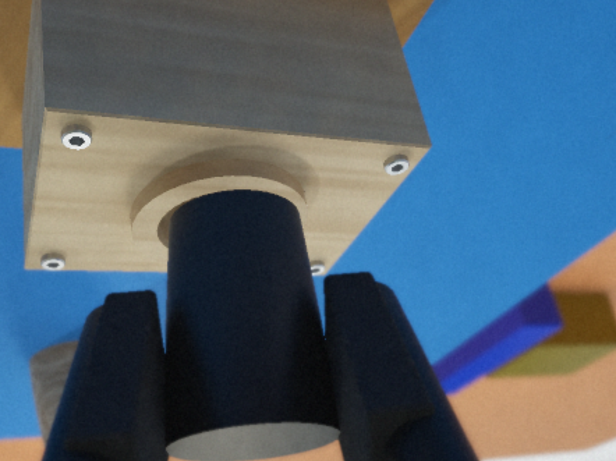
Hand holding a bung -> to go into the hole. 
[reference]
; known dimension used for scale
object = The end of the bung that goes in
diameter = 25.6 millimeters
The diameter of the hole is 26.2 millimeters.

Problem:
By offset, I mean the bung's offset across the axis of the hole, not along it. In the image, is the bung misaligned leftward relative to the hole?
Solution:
No
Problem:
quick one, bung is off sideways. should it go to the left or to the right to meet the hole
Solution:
to the left
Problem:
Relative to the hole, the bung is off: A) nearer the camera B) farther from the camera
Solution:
A
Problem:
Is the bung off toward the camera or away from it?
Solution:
toward
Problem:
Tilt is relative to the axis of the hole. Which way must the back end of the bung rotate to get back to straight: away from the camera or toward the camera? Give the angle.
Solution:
Toward the camera, 2°
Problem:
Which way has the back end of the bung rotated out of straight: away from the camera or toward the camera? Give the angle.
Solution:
Away from the camera, 2°
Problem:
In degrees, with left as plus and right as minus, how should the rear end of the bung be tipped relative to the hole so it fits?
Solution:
-4°
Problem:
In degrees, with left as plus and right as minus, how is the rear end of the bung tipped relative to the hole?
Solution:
+4°
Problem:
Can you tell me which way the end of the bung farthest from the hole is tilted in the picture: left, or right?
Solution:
Left
